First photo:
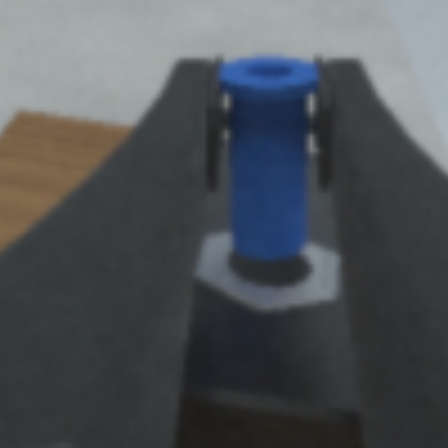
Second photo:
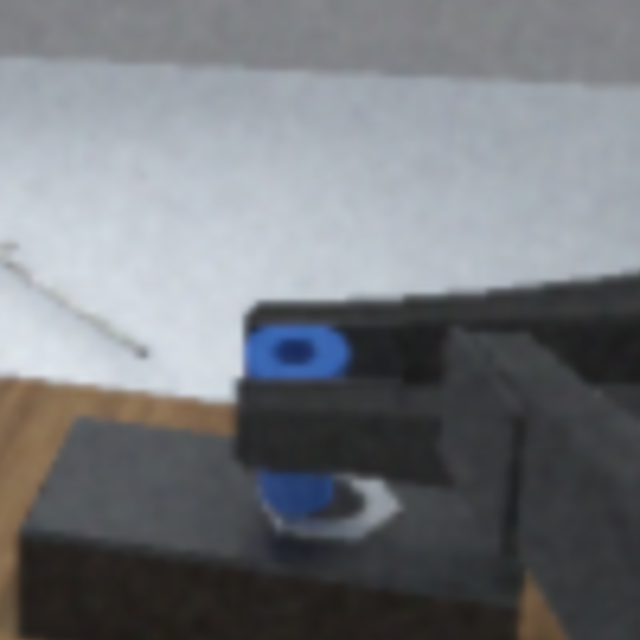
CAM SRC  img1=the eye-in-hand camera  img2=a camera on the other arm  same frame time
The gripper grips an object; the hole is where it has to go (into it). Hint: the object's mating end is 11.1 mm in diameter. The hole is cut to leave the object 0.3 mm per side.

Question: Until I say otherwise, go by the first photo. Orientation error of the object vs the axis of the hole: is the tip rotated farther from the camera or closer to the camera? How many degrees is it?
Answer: closer, 3 degrees

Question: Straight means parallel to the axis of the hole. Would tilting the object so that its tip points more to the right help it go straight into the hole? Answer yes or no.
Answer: no

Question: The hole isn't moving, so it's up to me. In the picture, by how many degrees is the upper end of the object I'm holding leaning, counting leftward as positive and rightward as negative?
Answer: 7°

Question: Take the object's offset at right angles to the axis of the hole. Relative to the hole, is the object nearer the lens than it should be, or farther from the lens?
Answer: Farther

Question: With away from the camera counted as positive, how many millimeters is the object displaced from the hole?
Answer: 5 mm
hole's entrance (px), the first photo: [269, 264]
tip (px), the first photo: [268, 241]
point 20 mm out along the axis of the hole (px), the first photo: [287, 134]
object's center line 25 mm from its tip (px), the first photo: [268, 76]
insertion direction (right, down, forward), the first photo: [-0.12, 0.93, 0.36]
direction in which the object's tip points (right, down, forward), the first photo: [0.00, 0.96, 0.29]
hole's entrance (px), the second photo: [327, 497]
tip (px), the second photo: [297, 490]
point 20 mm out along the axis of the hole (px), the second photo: [337, 382]
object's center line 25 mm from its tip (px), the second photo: [294, 356]
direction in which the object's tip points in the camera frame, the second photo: [0.09, 0.81, 0.58]
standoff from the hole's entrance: 1 mm
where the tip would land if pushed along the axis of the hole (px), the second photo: [296, 495]
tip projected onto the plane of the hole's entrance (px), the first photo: [268, 247]

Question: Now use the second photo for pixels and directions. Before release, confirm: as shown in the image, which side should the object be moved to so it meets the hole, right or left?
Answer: Right
